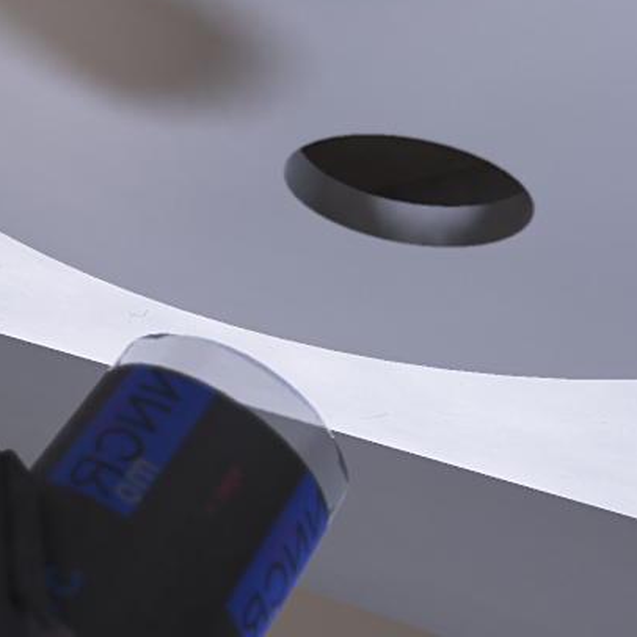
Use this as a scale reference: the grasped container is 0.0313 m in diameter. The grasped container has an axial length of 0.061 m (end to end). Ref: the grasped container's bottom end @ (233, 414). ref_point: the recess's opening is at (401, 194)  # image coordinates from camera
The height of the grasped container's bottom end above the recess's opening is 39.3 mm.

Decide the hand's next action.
Tilt the grasped container's rear end 15° right and 18° away from the camera, pivoting on its leading end. Shift the grasped container 13.5 mm right and 7.2 mm away from the camera. Then push it straight in.

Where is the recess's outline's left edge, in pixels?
(283, 169)

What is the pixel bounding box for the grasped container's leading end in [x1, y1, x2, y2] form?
[141, 334, 338, 490]

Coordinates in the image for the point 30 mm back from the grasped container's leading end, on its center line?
(104, 603)

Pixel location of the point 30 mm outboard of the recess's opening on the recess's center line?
(355, 392)

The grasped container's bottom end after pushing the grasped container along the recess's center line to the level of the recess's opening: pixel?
(306, 150)
